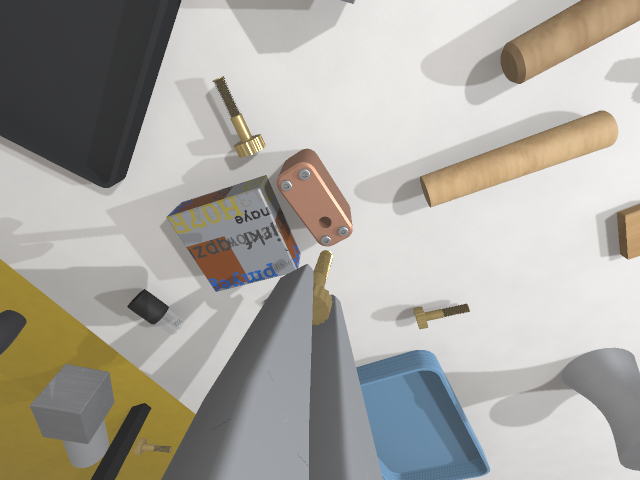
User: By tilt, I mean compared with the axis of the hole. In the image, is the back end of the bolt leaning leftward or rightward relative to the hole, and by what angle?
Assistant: Leftward, 9°

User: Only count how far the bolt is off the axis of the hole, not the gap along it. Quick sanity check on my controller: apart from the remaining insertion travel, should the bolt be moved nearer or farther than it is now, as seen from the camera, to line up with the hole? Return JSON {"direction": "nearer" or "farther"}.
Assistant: {"direction": "nearer"}

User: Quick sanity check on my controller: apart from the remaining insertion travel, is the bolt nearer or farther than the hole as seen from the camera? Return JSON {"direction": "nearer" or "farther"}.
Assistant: {"direction": "farther"}

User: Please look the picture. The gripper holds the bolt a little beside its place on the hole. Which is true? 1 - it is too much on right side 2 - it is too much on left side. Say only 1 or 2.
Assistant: 1
